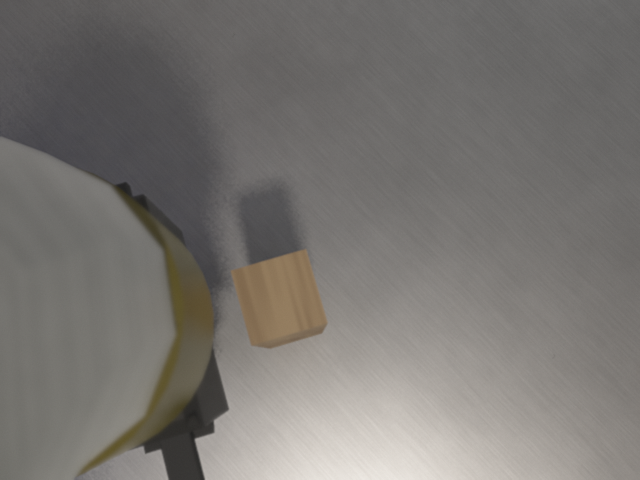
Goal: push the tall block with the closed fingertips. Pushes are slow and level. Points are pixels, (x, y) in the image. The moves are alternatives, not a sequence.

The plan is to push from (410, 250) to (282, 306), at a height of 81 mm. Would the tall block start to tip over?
Yes.

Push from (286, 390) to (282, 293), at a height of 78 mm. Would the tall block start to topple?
Yes.
